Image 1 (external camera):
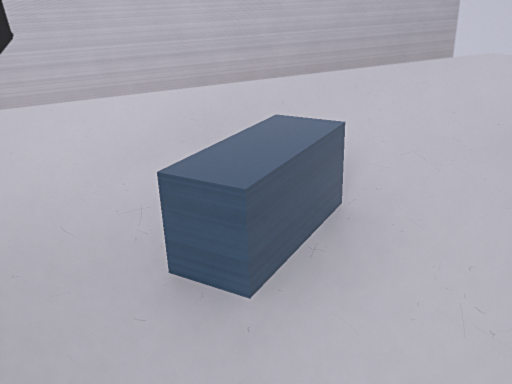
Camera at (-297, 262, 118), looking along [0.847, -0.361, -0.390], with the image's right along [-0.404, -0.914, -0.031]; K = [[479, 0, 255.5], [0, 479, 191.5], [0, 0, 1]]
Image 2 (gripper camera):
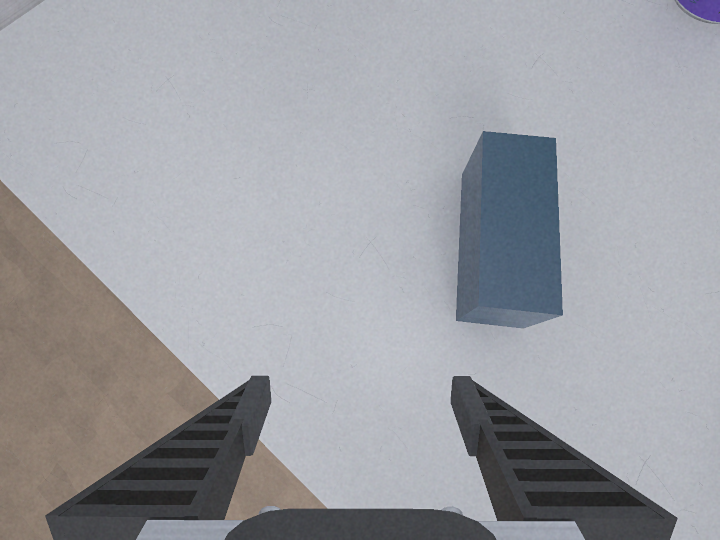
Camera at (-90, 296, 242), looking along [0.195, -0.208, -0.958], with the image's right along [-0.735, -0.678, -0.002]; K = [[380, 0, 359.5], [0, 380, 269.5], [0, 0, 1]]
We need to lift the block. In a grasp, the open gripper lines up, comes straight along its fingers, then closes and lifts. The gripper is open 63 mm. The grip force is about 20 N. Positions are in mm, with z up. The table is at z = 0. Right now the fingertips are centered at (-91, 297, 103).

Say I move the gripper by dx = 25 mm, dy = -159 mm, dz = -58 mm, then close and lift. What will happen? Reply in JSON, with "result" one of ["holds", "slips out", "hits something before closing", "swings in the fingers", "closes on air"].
{"result": "holds"}

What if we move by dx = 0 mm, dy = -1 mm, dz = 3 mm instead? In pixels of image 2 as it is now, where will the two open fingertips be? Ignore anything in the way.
(271, 385) and (455, 386)

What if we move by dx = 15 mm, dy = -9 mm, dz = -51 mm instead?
(287, 351) and (415, 351)
